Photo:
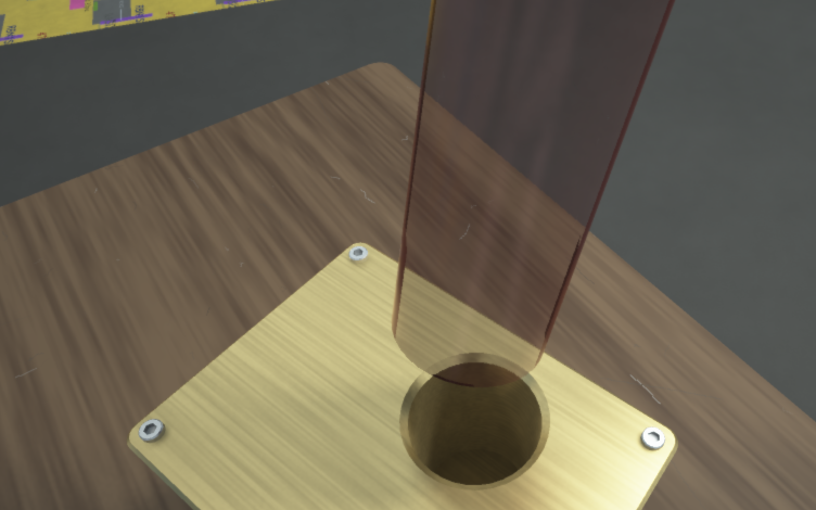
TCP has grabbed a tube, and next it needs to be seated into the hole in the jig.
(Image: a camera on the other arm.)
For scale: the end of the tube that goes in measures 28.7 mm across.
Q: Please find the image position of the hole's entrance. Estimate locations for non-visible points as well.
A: [475, 416]
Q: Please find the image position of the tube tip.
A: [468, 330]
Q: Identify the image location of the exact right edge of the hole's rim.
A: [542, 414]
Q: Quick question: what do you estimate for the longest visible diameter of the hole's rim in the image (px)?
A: 135 px
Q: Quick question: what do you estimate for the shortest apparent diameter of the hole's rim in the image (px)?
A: 123 px
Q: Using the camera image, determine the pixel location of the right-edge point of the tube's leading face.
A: [535, 338]
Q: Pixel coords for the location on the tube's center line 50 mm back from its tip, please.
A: [534, 61]
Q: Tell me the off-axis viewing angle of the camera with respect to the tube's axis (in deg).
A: 47°
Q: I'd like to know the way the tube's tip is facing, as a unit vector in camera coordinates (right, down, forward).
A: [-0.19, 0.73, 0.65]
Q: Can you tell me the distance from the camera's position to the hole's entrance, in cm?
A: 14.0 cm
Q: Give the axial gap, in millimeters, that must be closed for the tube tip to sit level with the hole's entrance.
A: 33.6 mm
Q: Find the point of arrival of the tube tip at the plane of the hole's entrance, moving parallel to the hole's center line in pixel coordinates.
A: [471, 413]
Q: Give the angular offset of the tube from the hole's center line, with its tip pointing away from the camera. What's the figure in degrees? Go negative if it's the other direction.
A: -11
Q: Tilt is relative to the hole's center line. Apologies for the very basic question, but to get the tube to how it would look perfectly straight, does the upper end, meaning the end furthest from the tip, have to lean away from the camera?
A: No
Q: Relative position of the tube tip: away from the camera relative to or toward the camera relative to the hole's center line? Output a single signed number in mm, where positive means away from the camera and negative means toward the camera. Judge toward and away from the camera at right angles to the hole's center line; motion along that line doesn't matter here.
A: 0.8
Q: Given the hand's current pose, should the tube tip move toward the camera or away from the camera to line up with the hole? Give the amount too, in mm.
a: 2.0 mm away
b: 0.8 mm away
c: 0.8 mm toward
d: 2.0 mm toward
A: c
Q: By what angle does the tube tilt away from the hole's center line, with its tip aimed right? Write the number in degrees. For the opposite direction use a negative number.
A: -11
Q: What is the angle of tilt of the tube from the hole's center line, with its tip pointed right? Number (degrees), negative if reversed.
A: -11
